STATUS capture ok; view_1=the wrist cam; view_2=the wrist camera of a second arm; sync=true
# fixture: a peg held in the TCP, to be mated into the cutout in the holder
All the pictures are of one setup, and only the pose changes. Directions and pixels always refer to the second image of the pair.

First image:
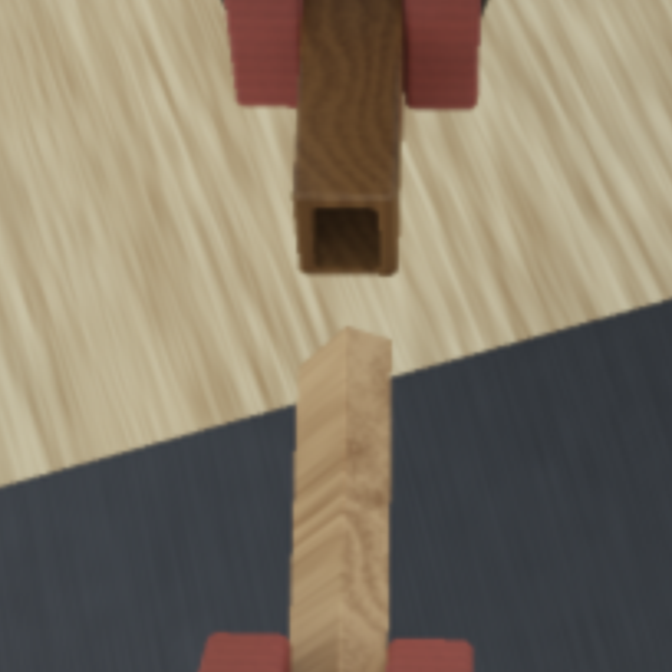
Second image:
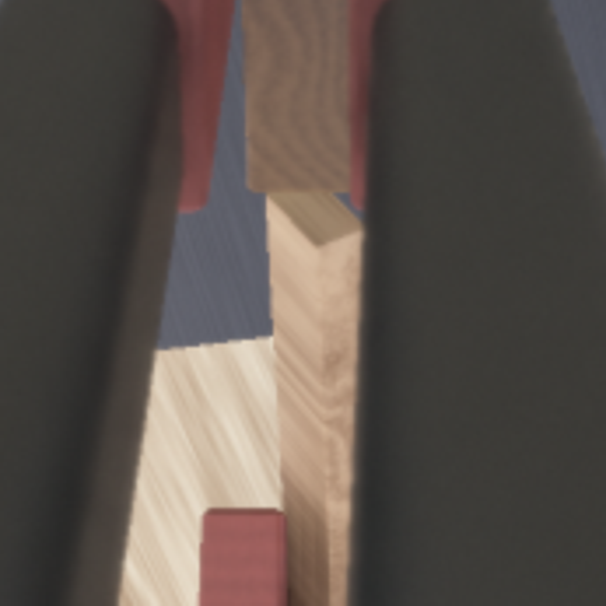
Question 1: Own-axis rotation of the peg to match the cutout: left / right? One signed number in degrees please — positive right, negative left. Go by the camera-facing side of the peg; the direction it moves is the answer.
-31
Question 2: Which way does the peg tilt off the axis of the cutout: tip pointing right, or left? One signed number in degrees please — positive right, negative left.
-1
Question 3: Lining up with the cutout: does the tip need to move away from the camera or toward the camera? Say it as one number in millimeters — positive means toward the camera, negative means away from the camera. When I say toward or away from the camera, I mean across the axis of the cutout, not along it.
+4

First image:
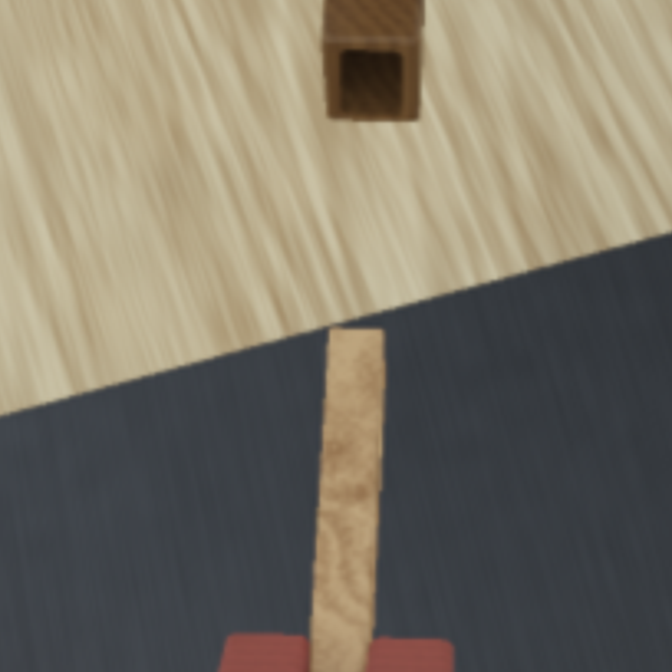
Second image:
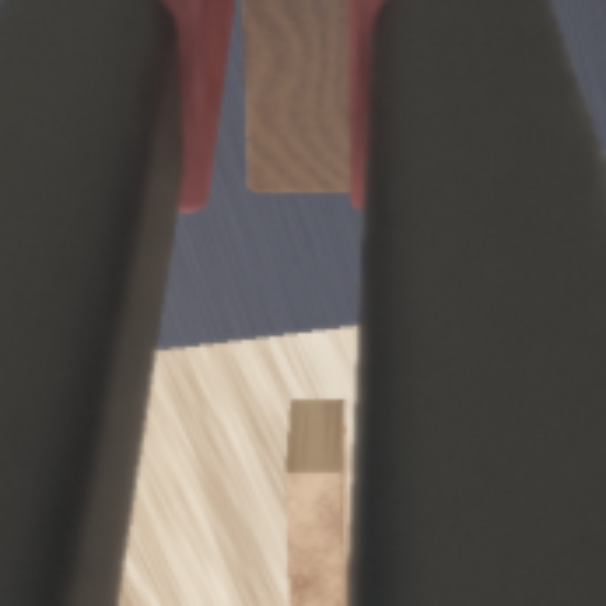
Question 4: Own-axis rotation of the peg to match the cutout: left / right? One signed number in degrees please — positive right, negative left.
0
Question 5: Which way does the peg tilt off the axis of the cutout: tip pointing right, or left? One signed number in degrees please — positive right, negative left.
0
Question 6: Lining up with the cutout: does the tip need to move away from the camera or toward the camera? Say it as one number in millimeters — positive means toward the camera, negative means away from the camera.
0
